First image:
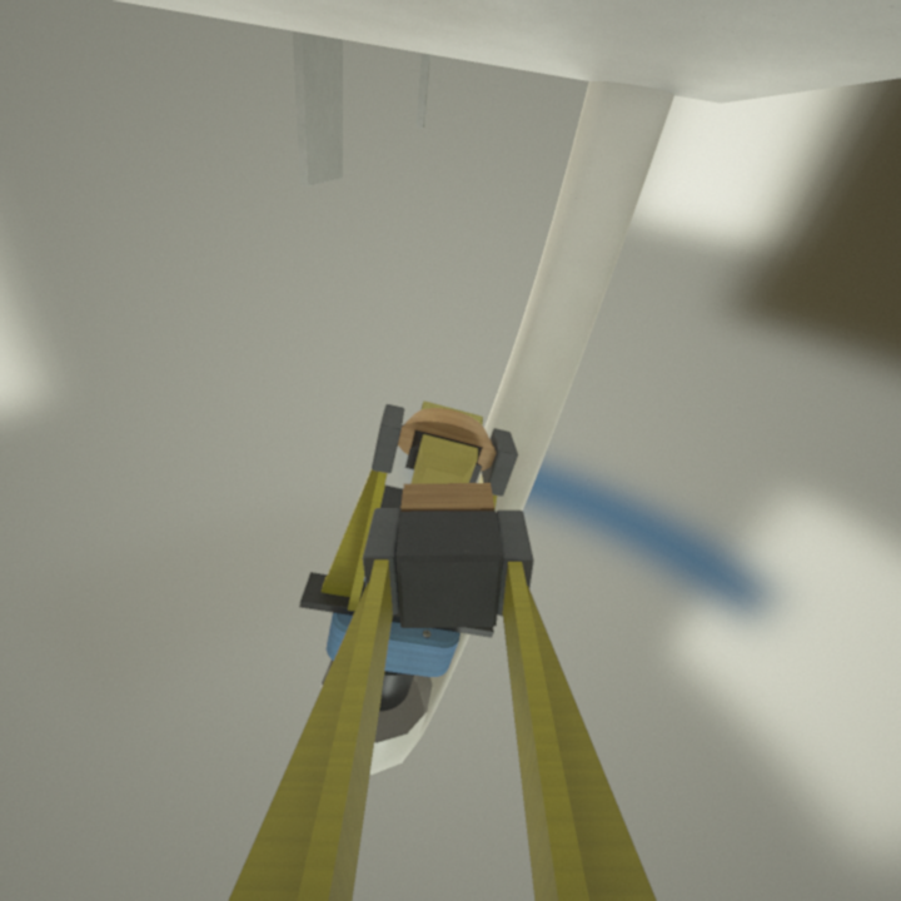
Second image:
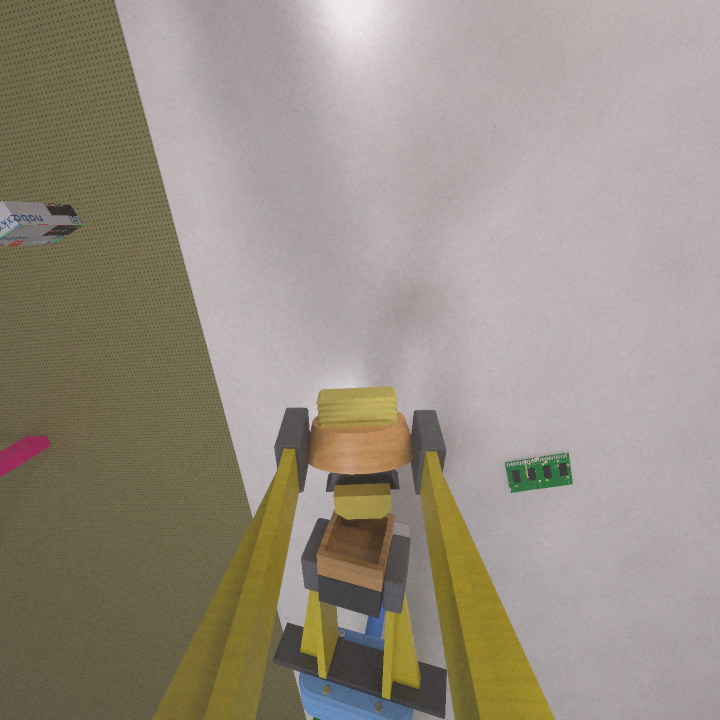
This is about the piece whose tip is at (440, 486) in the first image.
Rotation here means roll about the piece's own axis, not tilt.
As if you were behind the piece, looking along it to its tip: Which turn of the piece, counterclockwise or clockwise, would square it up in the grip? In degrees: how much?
0.1° counterclockwise
